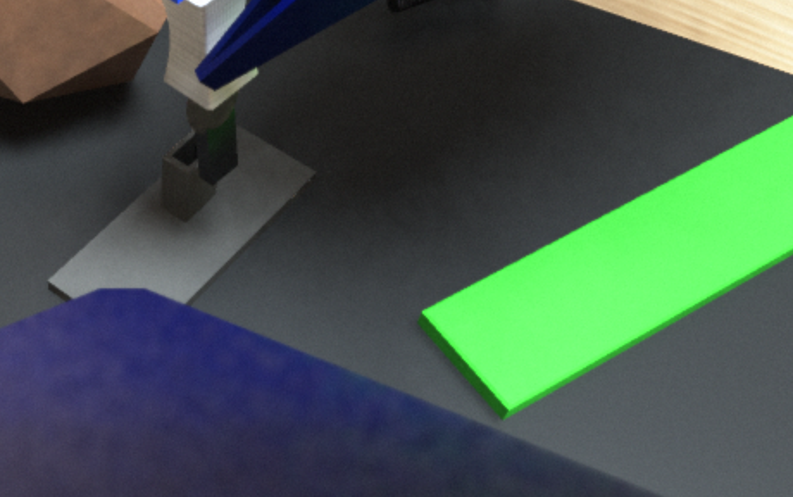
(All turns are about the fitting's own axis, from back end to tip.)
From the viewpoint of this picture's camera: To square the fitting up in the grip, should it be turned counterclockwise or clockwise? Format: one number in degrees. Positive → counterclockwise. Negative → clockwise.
-28.0
